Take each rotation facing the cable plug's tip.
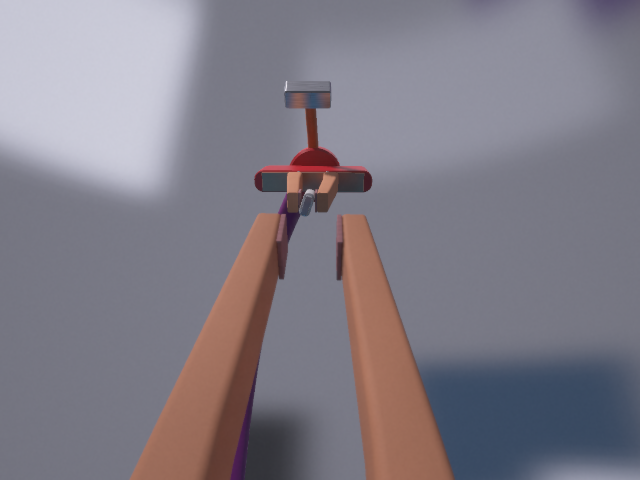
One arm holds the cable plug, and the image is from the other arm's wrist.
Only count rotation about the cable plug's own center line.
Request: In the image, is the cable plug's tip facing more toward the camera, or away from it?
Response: toward
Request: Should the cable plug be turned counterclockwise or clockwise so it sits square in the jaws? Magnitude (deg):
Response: counterclockwise, 18°
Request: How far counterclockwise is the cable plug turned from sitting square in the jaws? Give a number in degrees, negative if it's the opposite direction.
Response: -18
